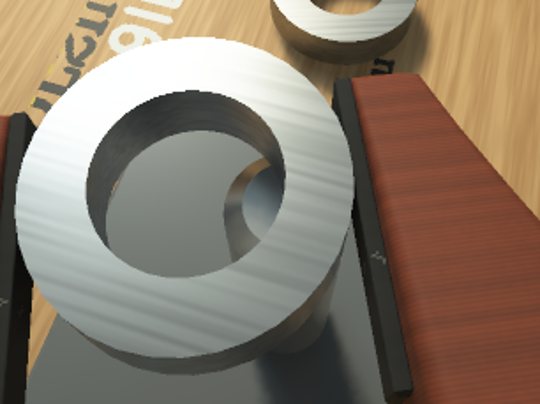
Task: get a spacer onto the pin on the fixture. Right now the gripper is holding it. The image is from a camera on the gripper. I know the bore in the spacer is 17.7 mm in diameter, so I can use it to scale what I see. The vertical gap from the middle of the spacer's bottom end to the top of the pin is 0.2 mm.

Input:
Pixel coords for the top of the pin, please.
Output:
(286, 204)
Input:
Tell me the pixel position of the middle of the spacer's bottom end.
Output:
(196, 211)
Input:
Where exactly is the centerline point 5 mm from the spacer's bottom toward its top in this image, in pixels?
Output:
(190, 192)
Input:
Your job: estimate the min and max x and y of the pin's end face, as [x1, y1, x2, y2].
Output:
[242, 163, 331, 248]
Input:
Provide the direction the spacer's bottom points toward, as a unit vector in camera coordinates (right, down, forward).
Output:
[0.00, 0.56, 0.83]
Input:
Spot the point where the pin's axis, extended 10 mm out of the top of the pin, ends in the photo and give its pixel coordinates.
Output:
(287, 163)
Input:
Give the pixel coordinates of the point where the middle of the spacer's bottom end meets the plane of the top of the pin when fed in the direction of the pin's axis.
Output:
(196, 211)
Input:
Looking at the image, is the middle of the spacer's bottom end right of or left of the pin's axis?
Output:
left
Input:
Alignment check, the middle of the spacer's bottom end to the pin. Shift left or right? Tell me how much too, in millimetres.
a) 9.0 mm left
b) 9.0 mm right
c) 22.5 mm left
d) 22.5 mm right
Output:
b
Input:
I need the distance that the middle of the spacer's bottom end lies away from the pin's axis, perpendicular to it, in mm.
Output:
9.0 mm
